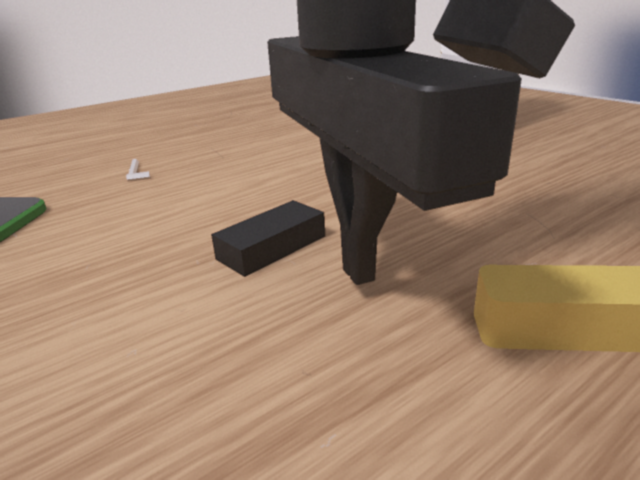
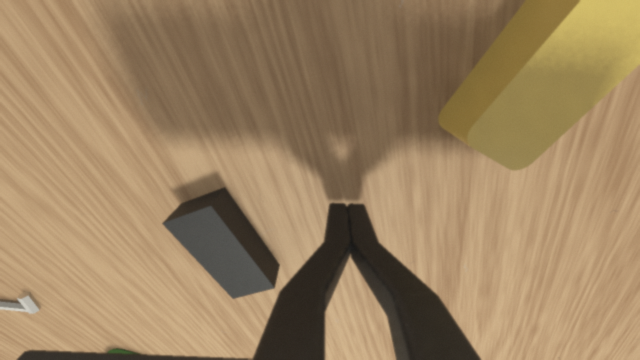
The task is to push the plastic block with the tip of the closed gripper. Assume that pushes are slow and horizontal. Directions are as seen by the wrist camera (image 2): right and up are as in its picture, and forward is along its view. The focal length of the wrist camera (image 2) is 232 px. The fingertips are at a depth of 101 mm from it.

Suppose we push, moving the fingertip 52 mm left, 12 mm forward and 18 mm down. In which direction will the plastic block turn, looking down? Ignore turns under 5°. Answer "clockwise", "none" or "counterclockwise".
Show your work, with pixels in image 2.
The push goes from [346, 212] to [237, 246].
In image 2, it goes mostly left.
The center of mass is at [229, 247].
The push's line passes through the center of mass.
Pushing left, through the center of mass, slides it with almost no turn.
Answer: none

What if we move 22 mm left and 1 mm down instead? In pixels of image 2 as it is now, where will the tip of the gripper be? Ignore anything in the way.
[295, 214]

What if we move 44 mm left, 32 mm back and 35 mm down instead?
[212, 344]

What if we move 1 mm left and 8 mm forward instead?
[343, 210]
